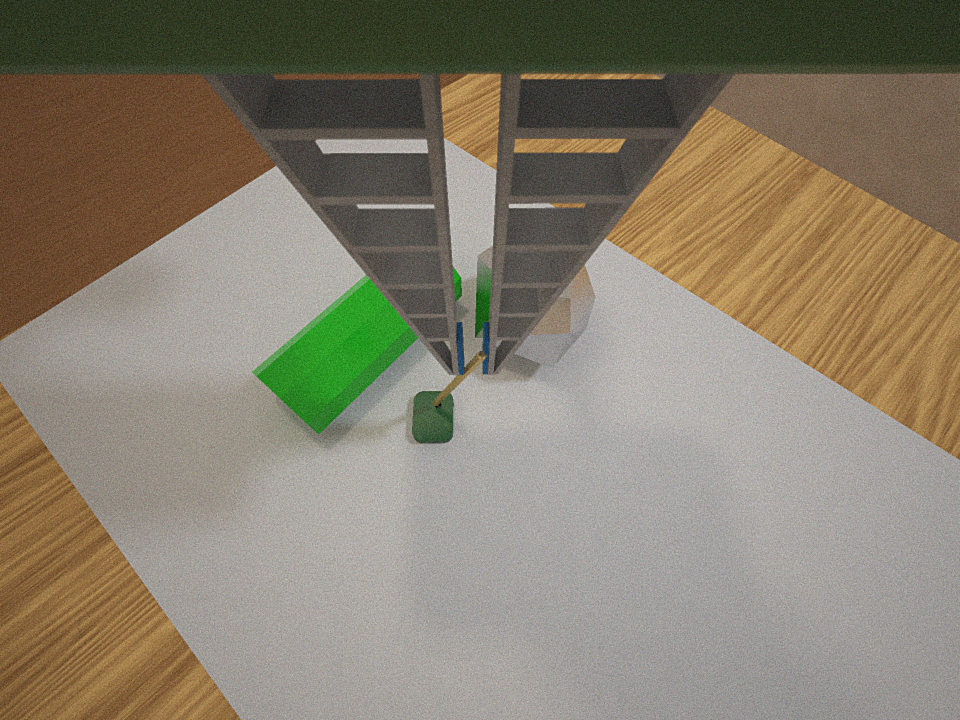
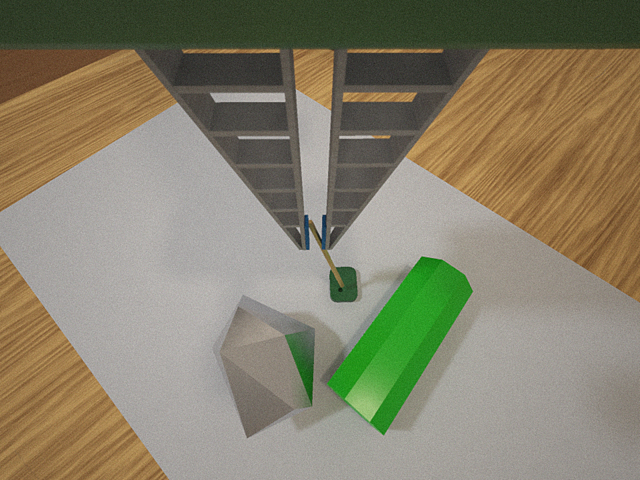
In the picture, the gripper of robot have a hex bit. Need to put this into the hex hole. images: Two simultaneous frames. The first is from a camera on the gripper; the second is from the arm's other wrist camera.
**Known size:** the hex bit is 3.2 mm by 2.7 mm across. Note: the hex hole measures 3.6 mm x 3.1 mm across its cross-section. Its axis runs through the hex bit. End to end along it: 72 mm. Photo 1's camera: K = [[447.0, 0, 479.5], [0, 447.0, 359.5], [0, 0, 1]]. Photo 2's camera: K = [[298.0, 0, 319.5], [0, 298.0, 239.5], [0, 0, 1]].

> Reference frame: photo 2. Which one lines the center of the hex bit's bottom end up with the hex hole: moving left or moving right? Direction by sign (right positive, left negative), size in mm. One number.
-0.5

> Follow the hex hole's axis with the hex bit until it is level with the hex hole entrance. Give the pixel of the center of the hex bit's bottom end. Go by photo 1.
(436, 407)

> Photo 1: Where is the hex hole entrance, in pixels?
(438, 405)

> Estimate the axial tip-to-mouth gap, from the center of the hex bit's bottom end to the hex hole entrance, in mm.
5.9

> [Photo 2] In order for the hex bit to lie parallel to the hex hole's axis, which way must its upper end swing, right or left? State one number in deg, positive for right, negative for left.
+18.2

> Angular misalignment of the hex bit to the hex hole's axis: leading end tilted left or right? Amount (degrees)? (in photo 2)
18.2° right

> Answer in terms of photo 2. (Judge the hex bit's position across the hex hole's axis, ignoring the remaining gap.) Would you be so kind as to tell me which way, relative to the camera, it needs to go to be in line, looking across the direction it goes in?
Toward the camera

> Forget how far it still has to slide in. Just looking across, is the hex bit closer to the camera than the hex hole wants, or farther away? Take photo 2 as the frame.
farther away

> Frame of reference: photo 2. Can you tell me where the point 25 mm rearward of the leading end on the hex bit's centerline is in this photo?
(333, 268)

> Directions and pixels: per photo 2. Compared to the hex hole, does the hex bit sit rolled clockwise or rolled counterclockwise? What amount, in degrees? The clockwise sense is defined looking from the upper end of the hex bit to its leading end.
Hard to tell from this view: probably between 9.0° clockwise and 28.0° counterclockwise. A closer look or another angle would help.

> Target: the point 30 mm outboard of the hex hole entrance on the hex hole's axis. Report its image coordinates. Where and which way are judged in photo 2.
(343, 275)

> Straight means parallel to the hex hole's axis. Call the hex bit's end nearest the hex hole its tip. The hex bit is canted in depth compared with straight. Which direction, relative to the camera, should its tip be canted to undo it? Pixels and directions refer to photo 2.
Away from the camera

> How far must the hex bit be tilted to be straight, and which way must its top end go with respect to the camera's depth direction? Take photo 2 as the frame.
3.8 degrees, top end toward the camera

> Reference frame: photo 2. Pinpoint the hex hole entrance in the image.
(340, 289)

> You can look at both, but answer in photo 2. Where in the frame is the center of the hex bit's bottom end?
(342, 285)

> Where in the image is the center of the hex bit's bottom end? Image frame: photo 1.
(435, 403)

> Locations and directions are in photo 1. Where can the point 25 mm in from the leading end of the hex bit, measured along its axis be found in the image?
(447, 390)

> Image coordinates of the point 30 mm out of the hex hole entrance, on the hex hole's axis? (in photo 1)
(432, 379)

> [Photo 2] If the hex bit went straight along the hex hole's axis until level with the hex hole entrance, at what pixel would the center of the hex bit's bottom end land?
(341, 288)

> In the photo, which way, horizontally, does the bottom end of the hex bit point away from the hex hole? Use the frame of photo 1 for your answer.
Left

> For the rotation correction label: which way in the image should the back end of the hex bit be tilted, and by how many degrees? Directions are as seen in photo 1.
Left, 14.1°
